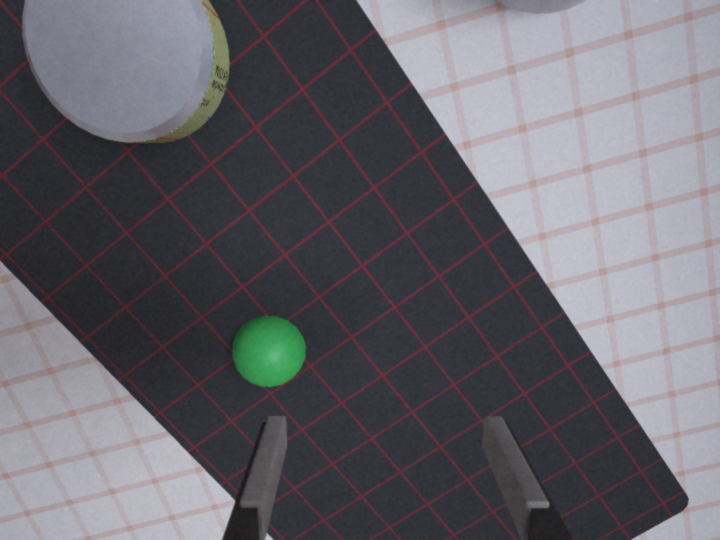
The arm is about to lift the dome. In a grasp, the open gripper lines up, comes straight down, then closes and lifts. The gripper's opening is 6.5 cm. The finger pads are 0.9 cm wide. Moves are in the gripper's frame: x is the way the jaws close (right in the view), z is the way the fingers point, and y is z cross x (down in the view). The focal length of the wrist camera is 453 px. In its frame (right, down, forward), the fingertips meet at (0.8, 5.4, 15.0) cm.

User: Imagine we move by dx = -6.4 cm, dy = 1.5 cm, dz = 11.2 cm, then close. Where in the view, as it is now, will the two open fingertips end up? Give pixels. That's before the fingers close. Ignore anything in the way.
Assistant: (205, 338) and (317, 338)

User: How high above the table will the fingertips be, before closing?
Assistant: 1.2 cm

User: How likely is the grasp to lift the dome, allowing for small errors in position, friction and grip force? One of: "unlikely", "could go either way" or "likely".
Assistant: unlikely
